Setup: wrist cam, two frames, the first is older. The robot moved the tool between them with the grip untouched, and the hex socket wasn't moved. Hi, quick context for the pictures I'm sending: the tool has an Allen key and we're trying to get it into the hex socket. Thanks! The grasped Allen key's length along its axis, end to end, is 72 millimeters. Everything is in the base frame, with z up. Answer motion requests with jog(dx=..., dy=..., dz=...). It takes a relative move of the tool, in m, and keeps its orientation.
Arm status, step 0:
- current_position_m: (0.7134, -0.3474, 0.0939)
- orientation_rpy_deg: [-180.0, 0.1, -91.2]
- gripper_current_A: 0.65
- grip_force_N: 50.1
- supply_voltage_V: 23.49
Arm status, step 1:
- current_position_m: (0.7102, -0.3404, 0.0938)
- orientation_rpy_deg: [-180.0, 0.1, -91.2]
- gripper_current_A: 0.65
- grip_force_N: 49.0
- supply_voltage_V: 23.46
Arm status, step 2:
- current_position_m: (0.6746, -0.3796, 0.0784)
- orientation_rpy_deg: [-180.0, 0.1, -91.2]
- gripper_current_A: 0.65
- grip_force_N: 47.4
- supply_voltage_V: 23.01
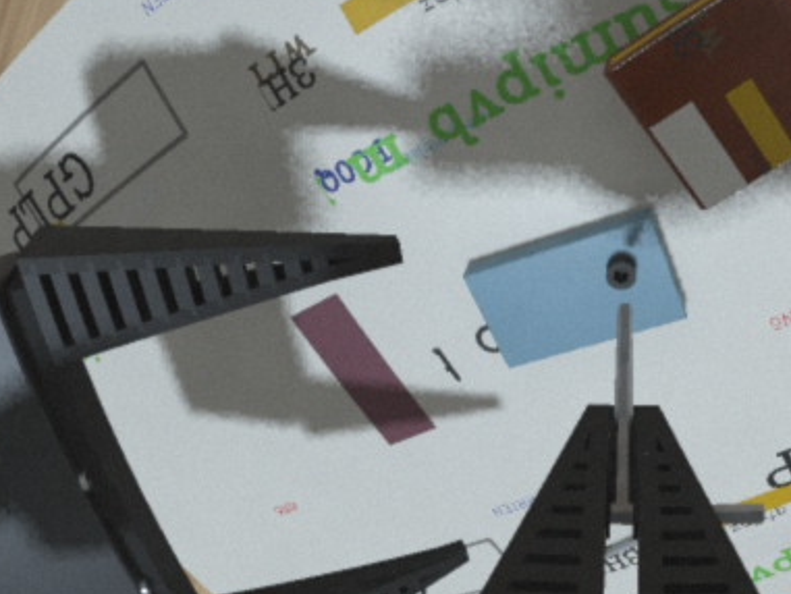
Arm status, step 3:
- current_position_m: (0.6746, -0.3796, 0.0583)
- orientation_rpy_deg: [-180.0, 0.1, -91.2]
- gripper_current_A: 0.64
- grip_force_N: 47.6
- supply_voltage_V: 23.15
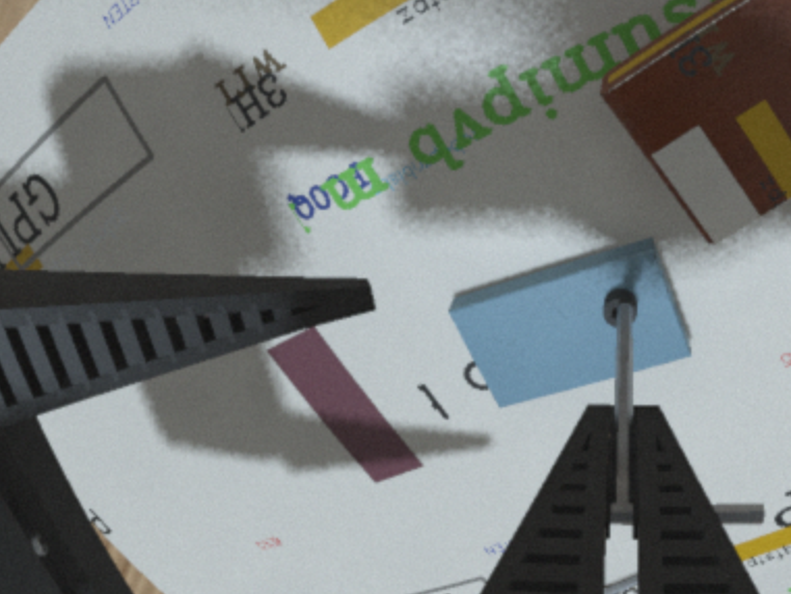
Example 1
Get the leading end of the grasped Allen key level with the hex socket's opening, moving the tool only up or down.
jog(dx=0.0000, dy=0.0000, dz=-0.0022)
